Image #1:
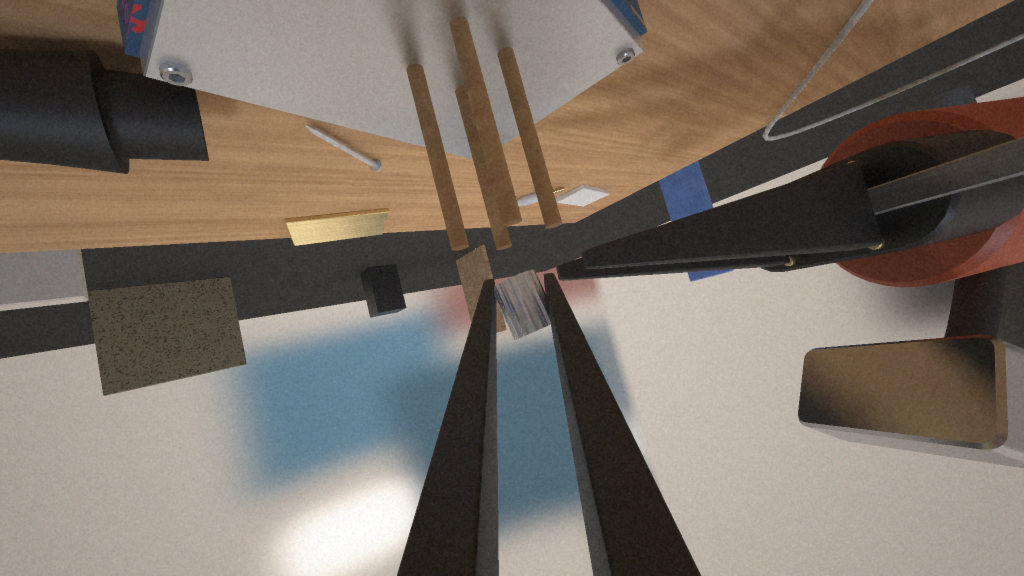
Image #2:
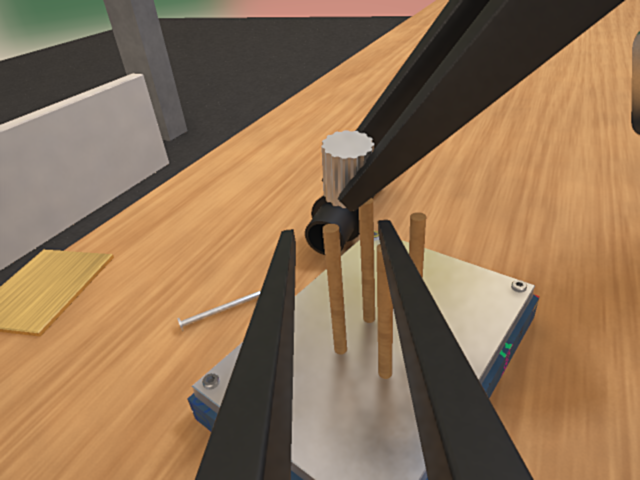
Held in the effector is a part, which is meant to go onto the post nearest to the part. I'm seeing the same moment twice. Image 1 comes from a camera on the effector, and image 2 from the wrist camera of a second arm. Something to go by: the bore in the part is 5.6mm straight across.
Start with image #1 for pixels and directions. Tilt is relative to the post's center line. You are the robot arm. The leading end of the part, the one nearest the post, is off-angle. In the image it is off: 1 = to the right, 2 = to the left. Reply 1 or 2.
2
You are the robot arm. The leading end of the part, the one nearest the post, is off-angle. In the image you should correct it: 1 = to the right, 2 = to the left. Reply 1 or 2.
1
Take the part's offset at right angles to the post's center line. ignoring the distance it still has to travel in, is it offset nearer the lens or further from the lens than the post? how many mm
nearer the lens, 6 mm
